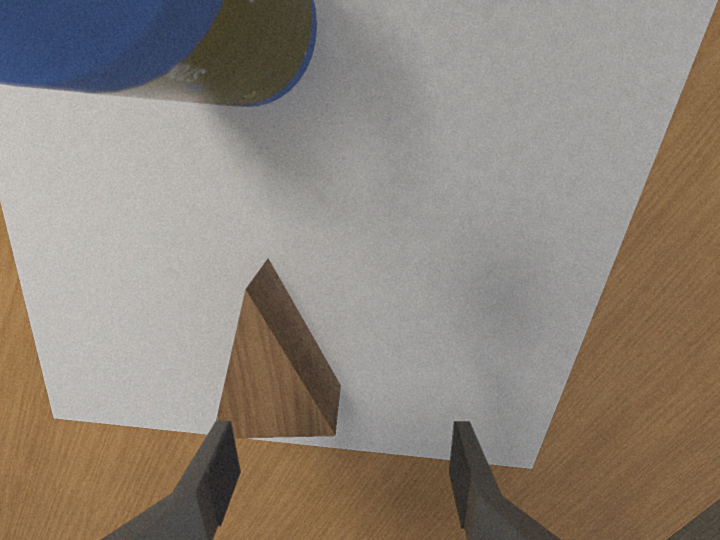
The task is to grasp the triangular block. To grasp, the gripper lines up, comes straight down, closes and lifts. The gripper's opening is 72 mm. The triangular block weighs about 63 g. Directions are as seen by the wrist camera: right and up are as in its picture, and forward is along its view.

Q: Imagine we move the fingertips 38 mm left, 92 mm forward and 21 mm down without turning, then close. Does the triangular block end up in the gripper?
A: Yes

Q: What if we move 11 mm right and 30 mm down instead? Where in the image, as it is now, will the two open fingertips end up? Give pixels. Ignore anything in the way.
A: (267, 534) and (482, 536)

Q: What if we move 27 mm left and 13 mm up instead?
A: (156, 409) and (369, 409)

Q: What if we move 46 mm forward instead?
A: (269, 399) and (426, 399)

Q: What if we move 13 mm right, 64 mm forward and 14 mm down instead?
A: (302, 415) and (445, 415)
